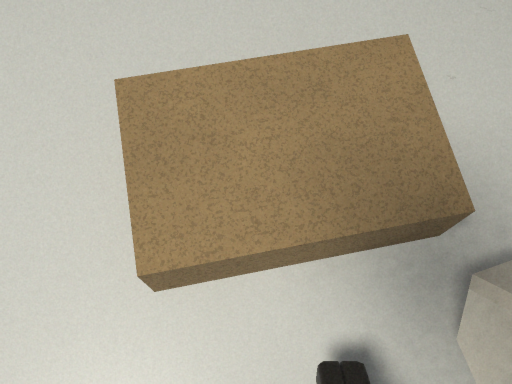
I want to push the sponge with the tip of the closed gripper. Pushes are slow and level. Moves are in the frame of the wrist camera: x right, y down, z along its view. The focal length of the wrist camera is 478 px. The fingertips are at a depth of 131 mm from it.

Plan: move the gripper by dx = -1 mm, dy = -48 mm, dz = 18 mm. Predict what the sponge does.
It slides, and turns counterclockwise by about 5° (seen from above).
